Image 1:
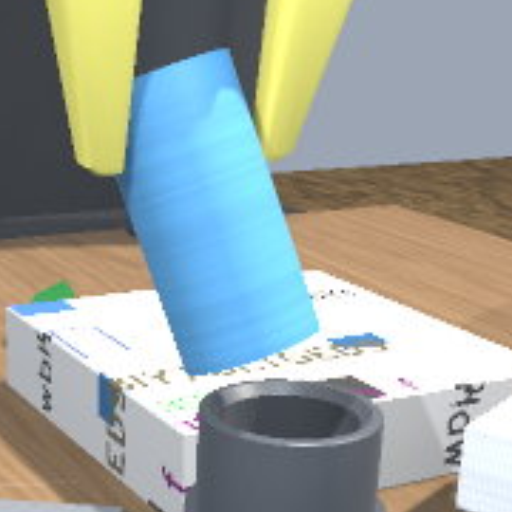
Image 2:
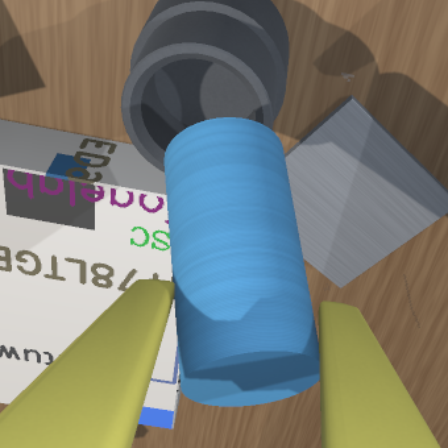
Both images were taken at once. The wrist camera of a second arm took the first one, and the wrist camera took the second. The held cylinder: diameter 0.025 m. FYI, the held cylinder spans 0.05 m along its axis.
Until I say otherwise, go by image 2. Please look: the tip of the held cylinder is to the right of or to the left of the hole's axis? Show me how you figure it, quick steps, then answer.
Tip at [224, 159], hole at [196, 118]
Gap along the axis ≈ 11.7 mm
Pushed straight in, it lands at [230, 132]
Its miss has a component of 35.9 px to the right
Scale that way ≈ 4.6 px/mm
Offset = 35.9 / 4.6 = 7.8 mm
So: Right
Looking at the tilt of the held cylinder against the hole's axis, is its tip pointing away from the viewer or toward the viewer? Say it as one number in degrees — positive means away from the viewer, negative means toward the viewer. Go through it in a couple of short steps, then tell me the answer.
Tip at [224, 159]
30 mm back along its center line: [240, 283]
If it were straight, that would be at [205, 247]
The difference has a component of 34.8 px away from the viewer
At about 4.23 px/mm, that's 34.8 / 4.23 = 8.2 mm
Its rear end leans asin(8.2 / 30) = 16° that way, so its tip points toward the viewer
So: -16
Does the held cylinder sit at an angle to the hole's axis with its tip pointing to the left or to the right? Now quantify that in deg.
Left, 16°
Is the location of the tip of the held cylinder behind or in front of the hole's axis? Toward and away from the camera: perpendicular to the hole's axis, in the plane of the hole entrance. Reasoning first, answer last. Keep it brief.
Image 2: tip at [224, 159], hole at [196, 118]
Image 1: tip at [252, 349], hole at [290, 408]
Let g be the gap along the axis, d the offset away from image 2's camera, and s the offset to the right in image 2
s ≈ 7.8 mm
In image 2 it looks 6.1 mm out along the axis: 0.48 g + 0.88 d - 0.05 s = 6.1
In image 1 it looks 10.0 mm out along the axis: 0.94 g + 0.31 d - 0.17 s = 10.0
Solving: g = 11.7 mm, d = 1.0 mm
So: Behind
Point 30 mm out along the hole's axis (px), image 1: [301, 245]
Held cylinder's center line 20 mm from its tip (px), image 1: [215, 241]
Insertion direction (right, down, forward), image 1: [-0.03, 0.94, 0.35]
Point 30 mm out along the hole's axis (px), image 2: [174, 194]
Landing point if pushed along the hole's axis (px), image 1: [249, 412]
